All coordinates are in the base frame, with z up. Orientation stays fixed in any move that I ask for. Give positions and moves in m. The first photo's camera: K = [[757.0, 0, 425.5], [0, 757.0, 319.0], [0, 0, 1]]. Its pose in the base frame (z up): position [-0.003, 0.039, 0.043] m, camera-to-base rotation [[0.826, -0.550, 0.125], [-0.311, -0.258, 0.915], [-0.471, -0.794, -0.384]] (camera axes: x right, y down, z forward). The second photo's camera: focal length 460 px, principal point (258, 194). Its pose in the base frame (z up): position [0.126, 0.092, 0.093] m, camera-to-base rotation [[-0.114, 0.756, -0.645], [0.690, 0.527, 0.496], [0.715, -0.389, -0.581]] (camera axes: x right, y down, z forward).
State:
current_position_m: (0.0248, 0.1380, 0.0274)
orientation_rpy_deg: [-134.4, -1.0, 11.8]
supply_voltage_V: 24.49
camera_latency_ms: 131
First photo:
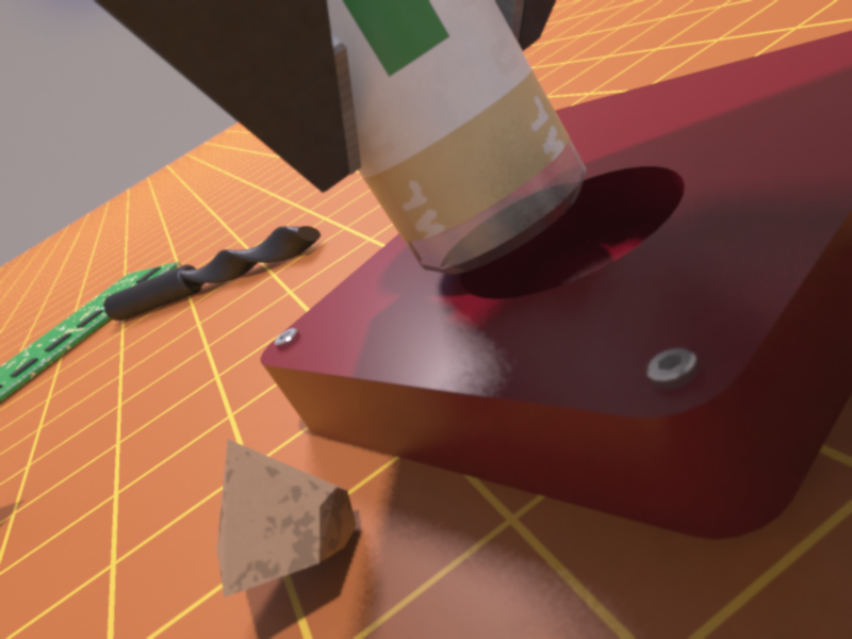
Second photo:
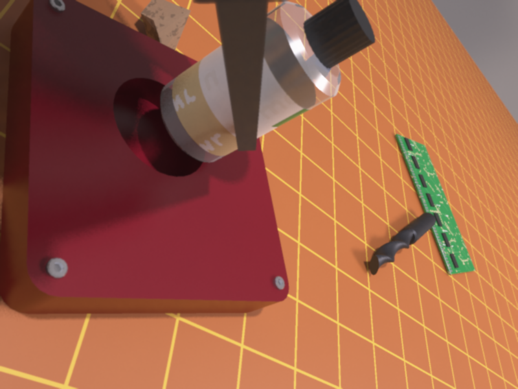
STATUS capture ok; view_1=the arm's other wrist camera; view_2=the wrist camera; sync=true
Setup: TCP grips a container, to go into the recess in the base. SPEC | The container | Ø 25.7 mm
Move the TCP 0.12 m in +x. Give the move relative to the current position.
(0.1200, 0.0000, 0.0000)
